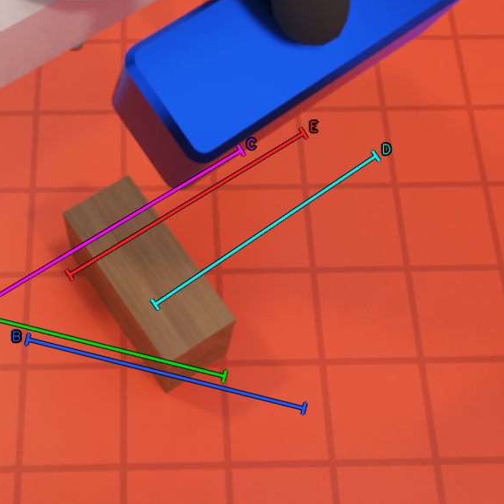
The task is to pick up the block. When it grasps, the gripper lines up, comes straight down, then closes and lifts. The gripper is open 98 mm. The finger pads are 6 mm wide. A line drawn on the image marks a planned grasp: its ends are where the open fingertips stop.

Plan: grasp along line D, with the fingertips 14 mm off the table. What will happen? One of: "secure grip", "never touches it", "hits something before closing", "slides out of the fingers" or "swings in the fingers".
hits something before closing
